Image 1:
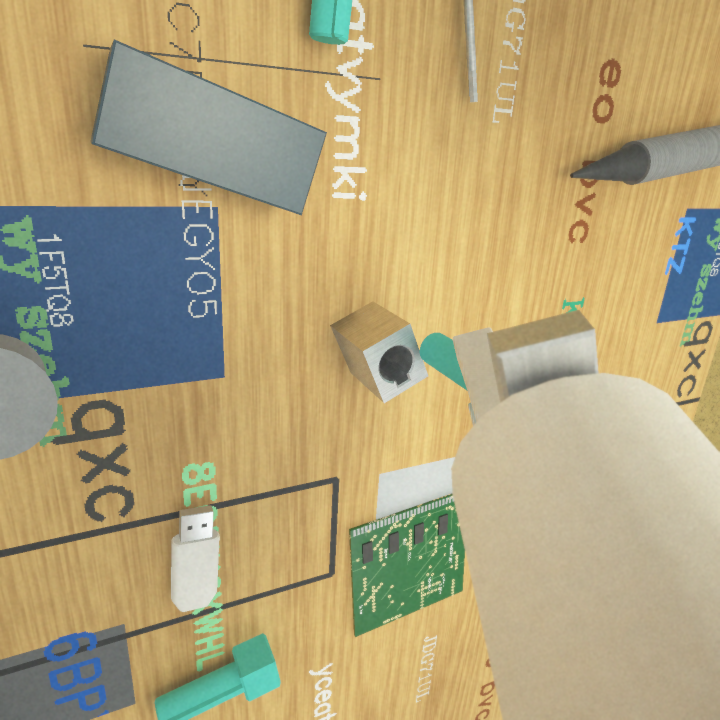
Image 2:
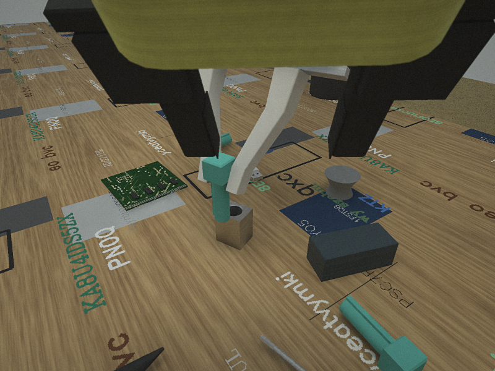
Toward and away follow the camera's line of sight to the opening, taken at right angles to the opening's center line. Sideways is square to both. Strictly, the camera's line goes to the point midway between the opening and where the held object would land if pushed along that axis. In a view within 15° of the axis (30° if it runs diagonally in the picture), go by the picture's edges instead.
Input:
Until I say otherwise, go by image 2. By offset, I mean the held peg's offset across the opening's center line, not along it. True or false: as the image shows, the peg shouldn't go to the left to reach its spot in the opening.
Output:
True

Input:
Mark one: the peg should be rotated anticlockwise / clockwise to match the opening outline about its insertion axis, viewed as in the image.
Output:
anticlockwise

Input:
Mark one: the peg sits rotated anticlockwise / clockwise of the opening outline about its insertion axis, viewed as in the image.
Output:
clockwise

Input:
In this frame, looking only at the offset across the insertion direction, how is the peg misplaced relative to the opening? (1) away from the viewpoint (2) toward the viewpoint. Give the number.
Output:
2

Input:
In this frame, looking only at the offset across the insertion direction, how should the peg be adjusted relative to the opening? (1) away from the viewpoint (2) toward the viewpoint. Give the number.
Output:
1

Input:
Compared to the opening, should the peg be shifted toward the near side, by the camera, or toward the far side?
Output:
Toward the far side, 11.3 mm.
